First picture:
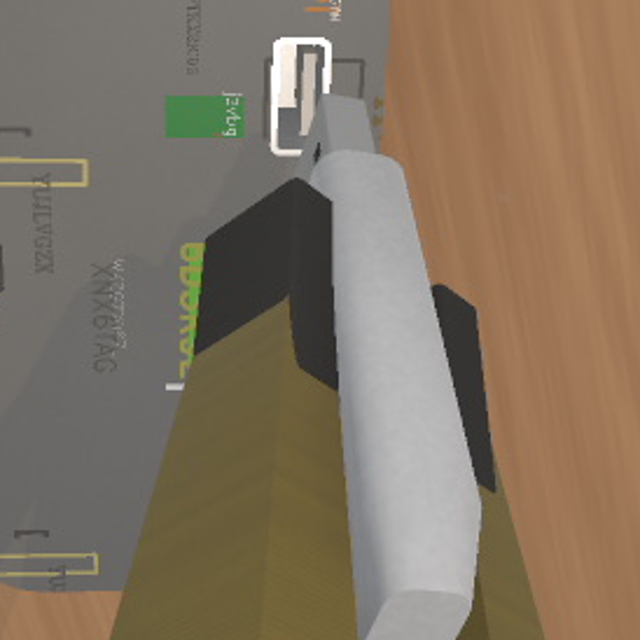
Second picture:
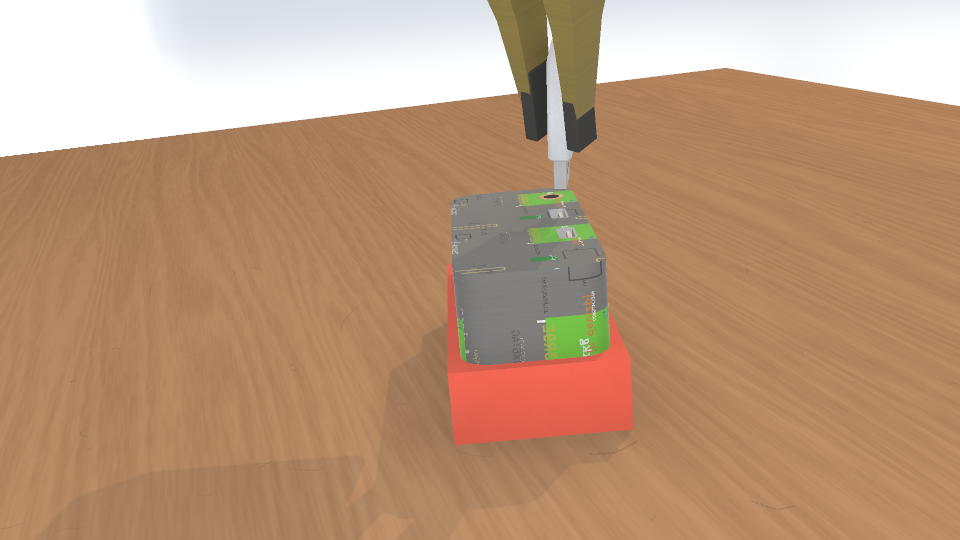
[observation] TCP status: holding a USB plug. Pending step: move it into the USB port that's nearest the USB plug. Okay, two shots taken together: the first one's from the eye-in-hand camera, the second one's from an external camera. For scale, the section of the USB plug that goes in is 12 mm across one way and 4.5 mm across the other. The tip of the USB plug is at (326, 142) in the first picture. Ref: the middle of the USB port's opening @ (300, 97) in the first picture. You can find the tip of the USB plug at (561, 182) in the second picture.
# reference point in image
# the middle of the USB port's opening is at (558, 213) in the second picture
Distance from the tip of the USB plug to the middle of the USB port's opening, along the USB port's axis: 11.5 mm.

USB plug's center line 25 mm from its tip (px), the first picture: (355, 325)
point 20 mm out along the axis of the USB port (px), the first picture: (314, 179)
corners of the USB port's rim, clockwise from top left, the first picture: (280, 44), (325, 44), (320, 149), (276, 149)
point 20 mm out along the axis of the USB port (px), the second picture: (555, 160)
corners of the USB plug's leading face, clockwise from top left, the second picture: (557, 175), (569, 175), (566, 189), (553, 189)
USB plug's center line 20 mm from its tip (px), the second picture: (561, 131)
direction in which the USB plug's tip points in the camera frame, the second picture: [0.05, 0.87, 0.49]
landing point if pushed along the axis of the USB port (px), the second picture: (563, 213)
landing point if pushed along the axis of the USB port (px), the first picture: (317, 98)
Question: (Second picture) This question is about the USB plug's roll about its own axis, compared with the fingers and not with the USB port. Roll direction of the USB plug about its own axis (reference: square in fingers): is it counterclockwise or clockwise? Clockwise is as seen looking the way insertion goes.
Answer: counterclockwise
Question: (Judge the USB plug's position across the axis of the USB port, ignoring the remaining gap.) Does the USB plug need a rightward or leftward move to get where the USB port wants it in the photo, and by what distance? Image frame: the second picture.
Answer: Leftward, 2 mm
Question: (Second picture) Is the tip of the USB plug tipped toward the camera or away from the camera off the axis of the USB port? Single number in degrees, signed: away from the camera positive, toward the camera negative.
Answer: 12
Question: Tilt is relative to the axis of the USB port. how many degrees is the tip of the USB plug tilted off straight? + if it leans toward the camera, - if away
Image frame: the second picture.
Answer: -12°
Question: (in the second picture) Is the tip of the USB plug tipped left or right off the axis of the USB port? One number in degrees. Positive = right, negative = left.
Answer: -3
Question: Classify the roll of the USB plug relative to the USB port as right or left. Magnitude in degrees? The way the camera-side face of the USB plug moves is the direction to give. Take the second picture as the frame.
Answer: 12 deg left
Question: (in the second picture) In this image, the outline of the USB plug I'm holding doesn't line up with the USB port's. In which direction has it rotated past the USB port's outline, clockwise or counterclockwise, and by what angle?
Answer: Clockwise, 12°.
